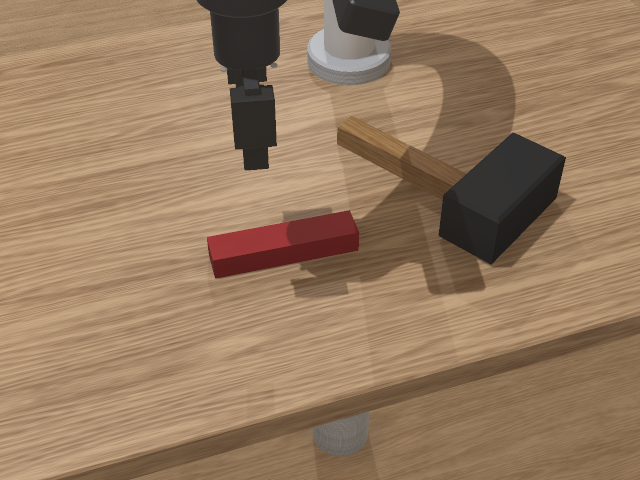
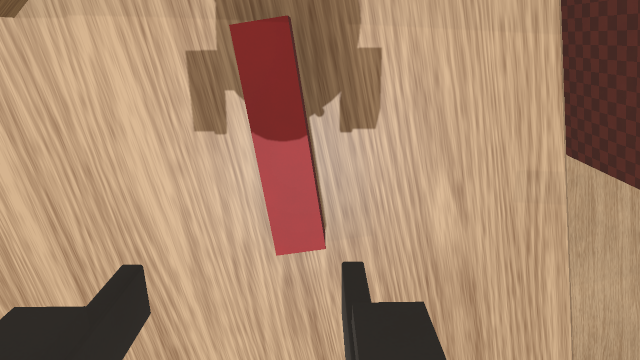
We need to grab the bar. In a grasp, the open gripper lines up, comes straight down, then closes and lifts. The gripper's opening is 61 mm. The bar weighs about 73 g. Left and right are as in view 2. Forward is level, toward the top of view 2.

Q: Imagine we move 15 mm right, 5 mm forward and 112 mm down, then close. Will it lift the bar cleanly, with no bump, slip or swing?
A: Yes
